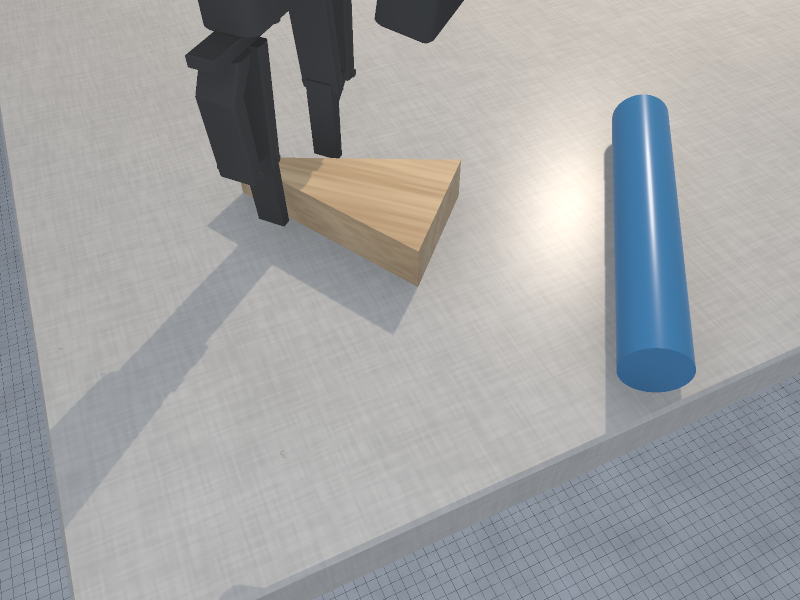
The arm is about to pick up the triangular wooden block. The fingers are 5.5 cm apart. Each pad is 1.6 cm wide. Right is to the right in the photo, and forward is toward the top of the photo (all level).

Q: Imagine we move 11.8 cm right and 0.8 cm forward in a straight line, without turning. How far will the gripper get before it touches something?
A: About 1.9 cm
